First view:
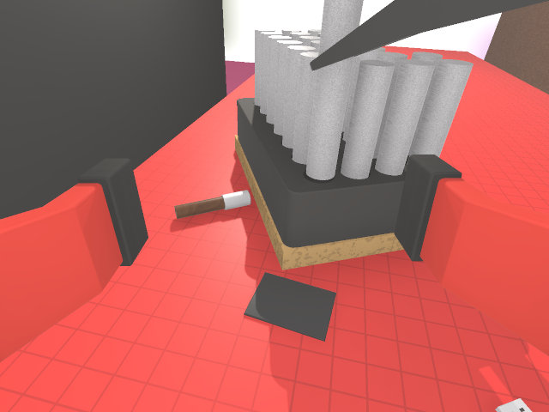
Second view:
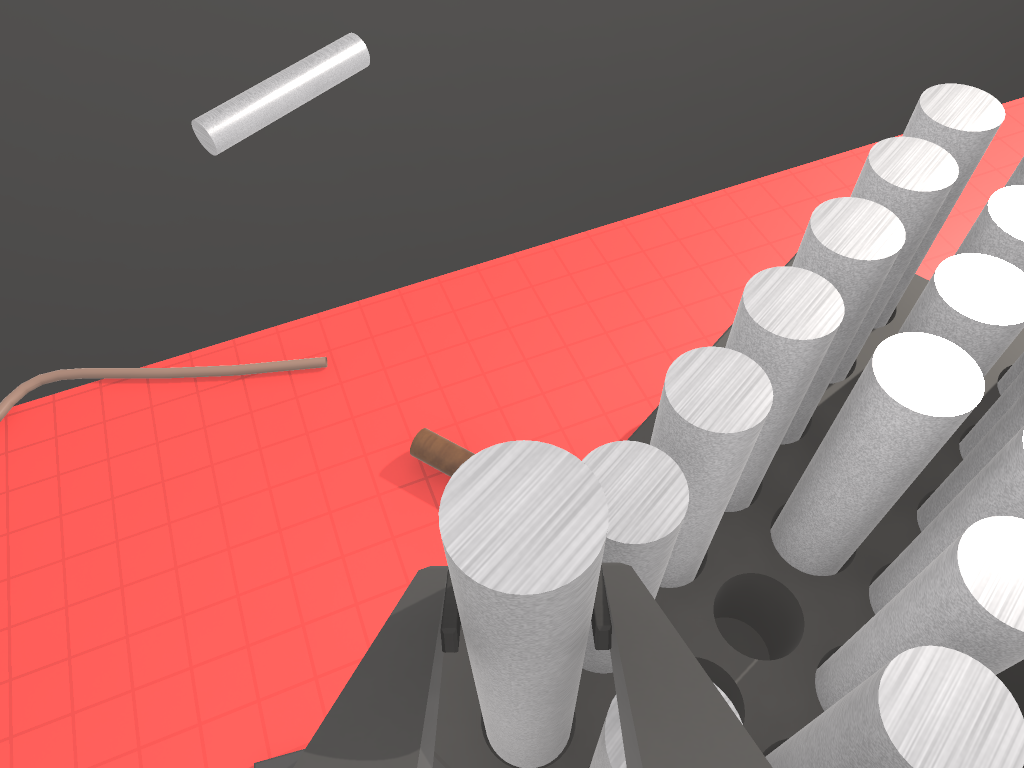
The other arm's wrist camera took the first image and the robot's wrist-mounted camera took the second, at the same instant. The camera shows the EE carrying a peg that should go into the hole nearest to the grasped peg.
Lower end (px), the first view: [320, 173]
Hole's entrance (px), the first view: [318, 175]
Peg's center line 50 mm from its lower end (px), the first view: [330, 96]
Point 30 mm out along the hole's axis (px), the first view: [324, 132]
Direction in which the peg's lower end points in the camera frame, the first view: [-0.04, 0.82, 0.56]
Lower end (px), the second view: [528, 720]
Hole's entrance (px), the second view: [528, 718]
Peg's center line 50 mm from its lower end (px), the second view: [526, 652]
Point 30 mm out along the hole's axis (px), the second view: [527, 682]
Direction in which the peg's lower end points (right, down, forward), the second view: [0.03, 0.58, 0.81]
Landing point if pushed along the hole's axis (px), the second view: [528, 722]
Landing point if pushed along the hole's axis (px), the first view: [319, 175]

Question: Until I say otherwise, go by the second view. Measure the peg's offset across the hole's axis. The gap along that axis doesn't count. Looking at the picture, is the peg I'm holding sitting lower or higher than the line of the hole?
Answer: lower

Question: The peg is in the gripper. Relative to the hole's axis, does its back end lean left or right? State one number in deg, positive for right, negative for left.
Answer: 0

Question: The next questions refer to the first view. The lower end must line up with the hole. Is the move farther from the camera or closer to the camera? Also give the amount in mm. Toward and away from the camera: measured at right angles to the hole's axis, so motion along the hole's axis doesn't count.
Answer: Farther, 0.4 mm

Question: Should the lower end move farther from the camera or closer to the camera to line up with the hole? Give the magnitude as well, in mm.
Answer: Farther, 0.4 mm
